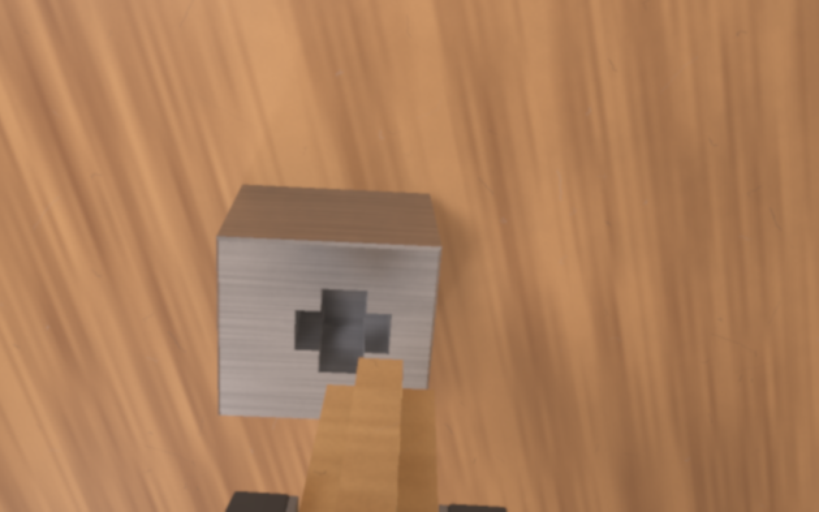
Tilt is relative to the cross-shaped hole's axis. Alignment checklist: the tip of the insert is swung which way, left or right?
right

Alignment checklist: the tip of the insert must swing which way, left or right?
left

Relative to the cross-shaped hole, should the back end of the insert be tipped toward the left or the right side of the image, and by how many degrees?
Toward the right side, 4.4 degrees

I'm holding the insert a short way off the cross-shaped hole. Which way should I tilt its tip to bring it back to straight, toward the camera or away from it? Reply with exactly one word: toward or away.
toward

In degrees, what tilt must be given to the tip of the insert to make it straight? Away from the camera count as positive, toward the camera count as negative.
-1.9°

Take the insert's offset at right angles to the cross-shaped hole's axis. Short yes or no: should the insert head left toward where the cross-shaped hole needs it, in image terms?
Yes

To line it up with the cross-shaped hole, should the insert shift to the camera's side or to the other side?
the other side

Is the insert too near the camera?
Yes

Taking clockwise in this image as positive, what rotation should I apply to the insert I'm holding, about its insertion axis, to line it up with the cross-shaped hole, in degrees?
+2.8°

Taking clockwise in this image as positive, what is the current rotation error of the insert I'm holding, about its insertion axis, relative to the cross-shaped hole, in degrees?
-2.8°

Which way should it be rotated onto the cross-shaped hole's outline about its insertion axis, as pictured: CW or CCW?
CW
